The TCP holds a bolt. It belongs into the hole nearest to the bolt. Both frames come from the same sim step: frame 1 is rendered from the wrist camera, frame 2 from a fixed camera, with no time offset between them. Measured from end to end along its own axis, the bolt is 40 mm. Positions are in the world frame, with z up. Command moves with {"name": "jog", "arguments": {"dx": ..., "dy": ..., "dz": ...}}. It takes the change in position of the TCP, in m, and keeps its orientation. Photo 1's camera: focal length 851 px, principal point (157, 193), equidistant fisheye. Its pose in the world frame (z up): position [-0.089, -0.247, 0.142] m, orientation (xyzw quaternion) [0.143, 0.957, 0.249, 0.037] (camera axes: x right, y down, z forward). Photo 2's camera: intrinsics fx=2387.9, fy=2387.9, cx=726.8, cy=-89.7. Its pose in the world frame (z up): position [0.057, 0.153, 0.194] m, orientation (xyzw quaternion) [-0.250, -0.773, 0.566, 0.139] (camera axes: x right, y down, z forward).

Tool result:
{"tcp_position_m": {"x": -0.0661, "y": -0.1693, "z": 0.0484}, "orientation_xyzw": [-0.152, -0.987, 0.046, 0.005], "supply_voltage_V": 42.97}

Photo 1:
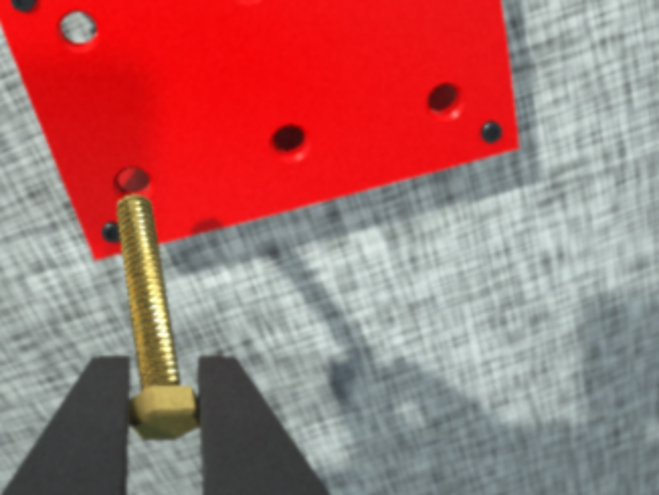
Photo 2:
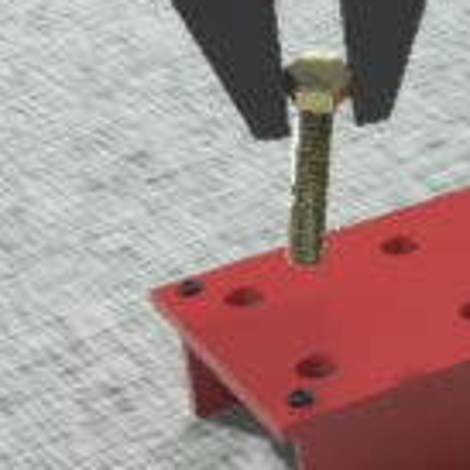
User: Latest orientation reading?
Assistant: [-0.152, -0.987, 0.046, 0.005]
